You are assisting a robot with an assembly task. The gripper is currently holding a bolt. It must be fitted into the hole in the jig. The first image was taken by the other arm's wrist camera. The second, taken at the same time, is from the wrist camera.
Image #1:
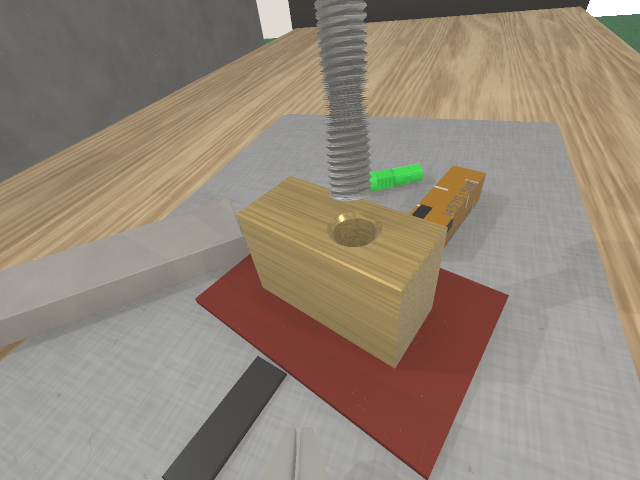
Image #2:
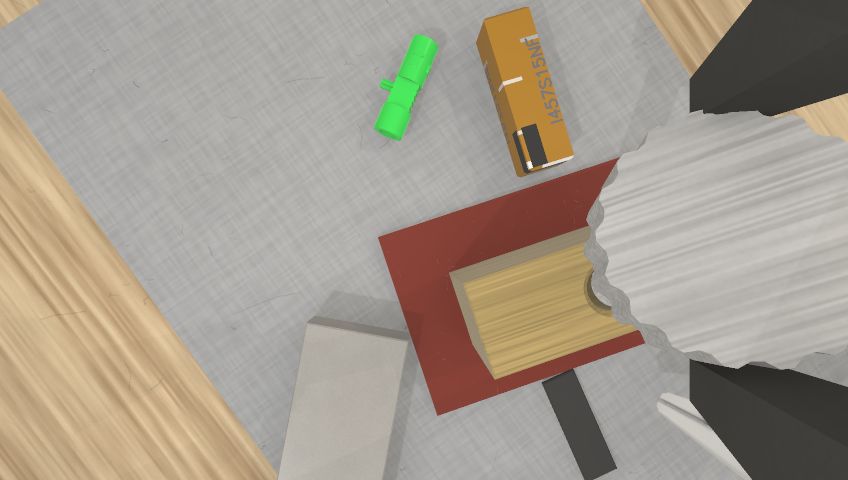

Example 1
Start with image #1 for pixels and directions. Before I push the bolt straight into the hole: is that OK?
No. Tilt the bolt's tail end 19° toward the camera, pivoting on its tip. Shift the bolt 0.6 mm right and 5.2 mm toward the camera. Then slide it straight in.

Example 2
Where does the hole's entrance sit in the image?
(354, 228)

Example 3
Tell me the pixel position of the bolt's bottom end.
(350, 195)

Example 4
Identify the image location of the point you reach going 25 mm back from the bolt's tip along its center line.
(346, 124)

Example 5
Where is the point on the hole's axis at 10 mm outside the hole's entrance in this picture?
(353, 207)

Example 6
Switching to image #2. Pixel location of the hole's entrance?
(612, 287)

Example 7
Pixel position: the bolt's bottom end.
(615, 283)

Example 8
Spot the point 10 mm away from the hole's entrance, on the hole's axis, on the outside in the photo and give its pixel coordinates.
(627, 291)

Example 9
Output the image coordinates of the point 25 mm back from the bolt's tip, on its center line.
(635, 275)

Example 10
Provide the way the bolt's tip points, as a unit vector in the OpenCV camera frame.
[0.22, 0.19, 0.96]

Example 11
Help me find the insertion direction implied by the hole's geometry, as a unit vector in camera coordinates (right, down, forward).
[-0.04, 0.00, 1.00]

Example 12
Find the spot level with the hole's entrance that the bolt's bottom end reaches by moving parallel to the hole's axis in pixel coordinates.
(599, 280)

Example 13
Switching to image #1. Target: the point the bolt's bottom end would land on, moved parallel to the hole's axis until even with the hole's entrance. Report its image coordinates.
(352, 219)

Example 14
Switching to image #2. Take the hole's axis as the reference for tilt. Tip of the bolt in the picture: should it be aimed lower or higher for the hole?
higher

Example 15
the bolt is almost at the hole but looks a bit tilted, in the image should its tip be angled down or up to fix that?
its tip should be angled up.
